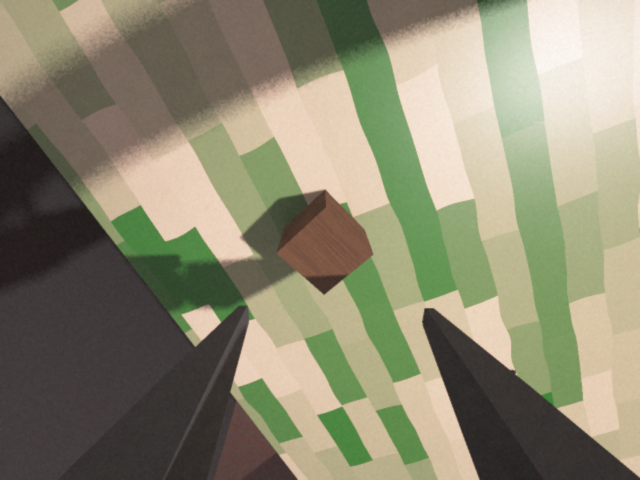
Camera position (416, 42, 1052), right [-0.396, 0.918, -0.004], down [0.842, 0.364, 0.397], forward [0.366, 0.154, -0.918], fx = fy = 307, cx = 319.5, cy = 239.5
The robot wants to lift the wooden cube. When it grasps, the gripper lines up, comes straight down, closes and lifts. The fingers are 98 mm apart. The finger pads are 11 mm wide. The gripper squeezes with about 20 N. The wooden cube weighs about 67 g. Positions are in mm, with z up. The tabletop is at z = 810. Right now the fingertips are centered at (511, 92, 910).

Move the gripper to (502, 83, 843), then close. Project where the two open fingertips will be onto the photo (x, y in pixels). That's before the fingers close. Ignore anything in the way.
(259, 244) and (390, 246)

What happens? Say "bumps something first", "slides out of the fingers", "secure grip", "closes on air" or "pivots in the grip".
secure grip

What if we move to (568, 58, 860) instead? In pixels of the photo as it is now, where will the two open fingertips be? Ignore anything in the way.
(197, 314) and (326, 316)

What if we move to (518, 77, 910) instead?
(219, 314) and (393, 316)

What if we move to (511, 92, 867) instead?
(262, 274) and (404, 276)

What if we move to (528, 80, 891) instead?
(227, 307) and (382, 310)
